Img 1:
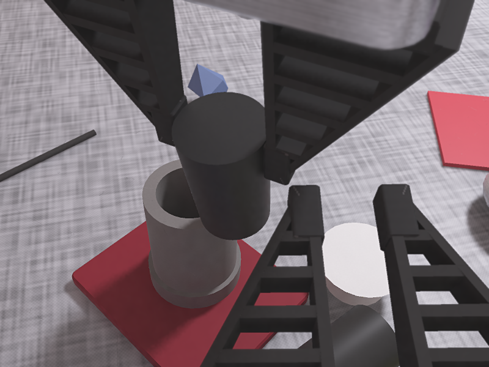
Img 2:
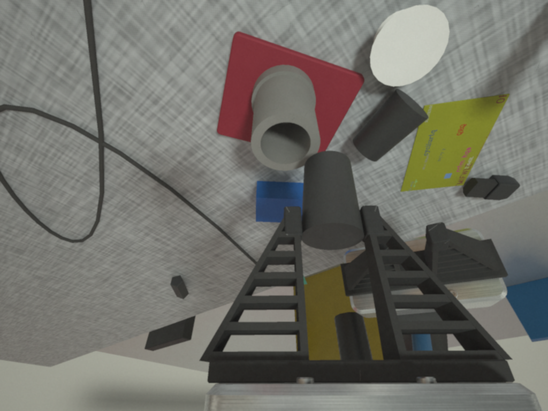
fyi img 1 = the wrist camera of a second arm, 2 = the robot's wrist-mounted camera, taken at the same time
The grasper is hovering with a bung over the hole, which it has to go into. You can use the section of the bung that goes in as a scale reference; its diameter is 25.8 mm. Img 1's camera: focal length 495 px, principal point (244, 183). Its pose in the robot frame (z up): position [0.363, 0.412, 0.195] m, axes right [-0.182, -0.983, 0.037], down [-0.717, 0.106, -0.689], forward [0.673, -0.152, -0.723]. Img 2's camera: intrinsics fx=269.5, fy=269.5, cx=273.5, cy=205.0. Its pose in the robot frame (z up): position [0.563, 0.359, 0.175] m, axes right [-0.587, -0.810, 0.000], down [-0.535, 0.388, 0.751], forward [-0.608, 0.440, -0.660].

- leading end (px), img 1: (234, 209)
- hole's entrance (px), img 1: (191, 191)
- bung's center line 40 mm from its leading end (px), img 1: (221, 128)
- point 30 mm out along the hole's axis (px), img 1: (187, 130)
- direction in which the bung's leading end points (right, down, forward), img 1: [0.08, 0.60, 0.80]
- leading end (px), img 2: (327, 166)
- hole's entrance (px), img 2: (285, 144)
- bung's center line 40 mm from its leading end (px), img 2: (331, 235)
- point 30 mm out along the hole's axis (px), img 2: (287, 184)
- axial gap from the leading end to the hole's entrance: 0.009 m
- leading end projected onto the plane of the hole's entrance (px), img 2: (325, 156)
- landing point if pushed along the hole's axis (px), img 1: (234, 226)
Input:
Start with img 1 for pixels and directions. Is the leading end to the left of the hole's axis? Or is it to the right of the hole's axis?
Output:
right
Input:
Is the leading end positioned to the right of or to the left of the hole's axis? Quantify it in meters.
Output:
right, 0.016 m
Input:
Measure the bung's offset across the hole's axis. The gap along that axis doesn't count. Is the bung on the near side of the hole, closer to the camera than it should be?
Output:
Yes
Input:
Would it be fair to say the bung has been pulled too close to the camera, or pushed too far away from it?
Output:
pulled
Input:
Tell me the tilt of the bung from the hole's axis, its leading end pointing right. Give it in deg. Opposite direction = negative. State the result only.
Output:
7
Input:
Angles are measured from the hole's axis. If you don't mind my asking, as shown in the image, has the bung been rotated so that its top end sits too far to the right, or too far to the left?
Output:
Its top end sits 7° too far to the left.
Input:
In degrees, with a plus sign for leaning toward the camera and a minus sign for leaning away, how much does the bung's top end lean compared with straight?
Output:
+6°
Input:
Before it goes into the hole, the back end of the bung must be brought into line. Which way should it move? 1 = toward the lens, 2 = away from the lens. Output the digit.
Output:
2
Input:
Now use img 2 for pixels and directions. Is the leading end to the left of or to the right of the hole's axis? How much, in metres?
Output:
right, 0.020 m
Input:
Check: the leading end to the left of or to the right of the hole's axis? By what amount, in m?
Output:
right, 0.020 m
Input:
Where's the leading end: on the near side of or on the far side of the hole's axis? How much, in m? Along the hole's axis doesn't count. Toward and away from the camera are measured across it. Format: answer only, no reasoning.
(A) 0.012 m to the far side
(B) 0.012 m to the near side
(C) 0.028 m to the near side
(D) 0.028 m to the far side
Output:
A
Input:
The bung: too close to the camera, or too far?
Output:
Too far
